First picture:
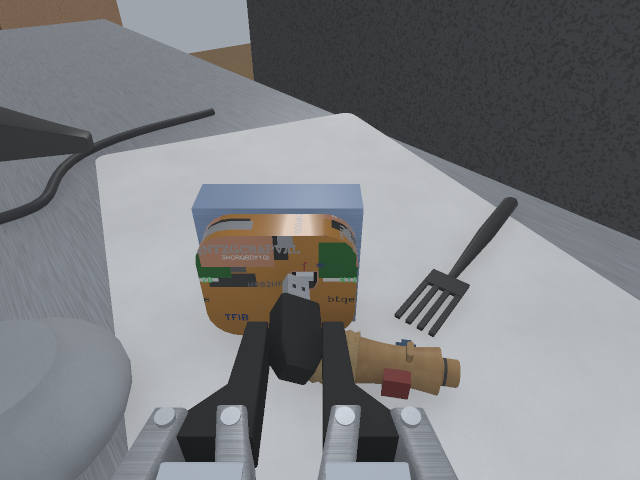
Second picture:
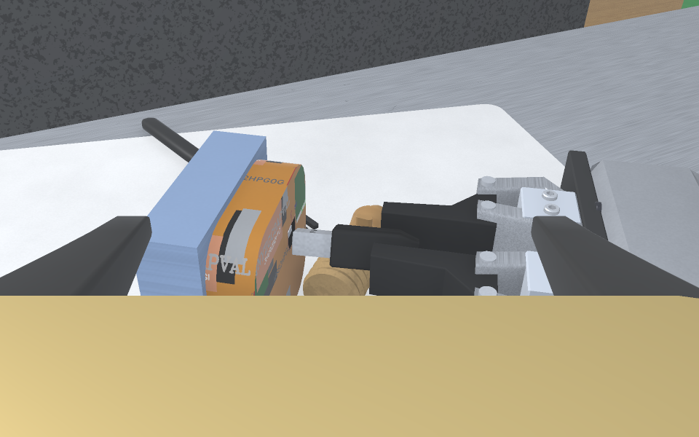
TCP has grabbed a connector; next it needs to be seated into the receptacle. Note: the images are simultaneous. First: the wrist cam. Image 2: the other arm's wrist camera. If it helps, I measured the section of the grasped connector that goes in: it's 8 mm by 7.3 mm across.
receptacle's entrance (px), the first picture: (304, 280)
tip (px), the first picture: (293, 283)
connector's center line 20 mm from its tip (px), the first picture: (295, 326)
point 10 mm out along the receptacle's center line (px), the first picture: (303, 300)
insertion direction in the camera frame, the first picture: [0.00, -0.60, 0.80]
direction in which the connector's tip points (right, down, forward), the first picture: [-0.07, -0.60, 0.80]
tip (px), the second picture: (294, 241)
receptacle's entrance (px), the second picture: (291, 234)
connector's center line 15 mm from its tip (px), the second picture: (342, 245)
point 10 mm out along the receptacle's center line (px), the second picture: (323, 238)
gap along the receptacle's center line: 1.7 mm
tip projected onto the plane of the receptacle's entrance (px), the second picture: (288, 240)
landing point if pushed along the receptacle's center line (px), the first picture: (294, 280)

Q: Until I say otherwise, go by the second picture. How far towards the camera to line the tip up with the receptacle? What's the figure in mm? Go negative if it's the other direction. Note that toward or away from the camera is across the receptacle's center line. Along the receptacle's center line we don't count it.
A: -3.1

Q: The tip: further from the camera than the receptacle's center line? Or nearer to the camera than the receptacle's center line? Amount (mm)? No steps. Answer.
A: nearer, 3.1 mm

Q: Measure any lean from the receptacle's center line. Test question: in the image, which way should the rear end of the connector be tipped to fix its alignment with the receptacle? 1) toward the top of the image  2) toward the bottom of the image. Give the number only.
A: 2

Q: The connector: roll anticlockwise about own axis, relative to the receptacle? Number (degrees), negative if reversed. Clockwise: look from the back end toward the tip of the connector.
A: -27

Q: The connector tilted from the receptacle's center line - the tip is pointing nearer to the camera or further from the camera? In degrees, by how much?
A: nearer, 3°
